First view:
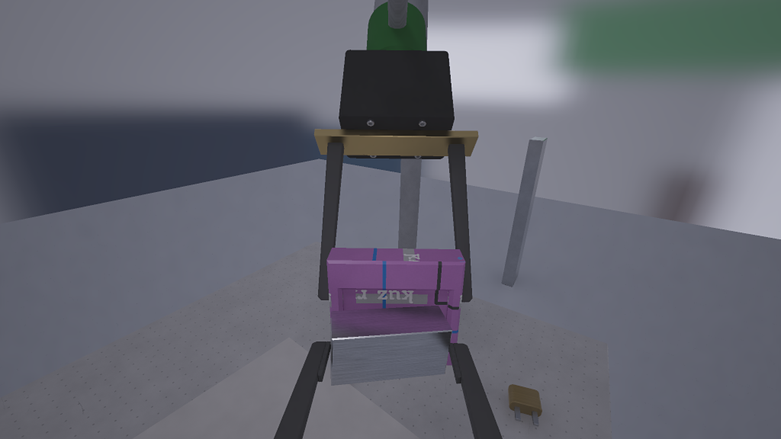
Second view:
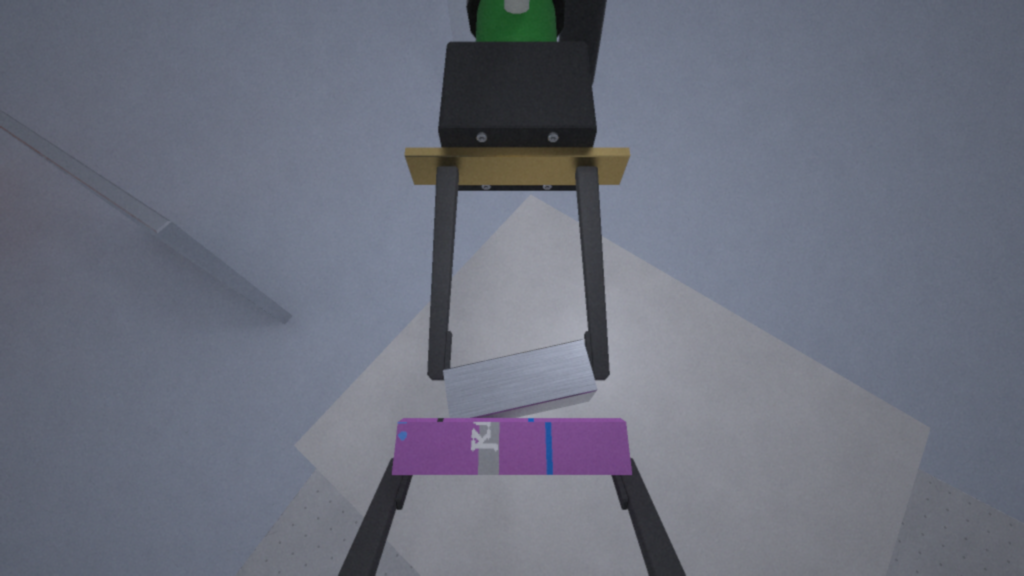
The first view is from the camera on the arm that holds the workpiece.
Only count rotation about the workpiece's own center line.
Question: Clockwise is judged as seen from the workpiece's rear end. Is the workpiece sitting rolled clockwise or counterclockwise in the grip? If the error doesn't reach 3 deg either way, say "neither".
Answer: Clockwise
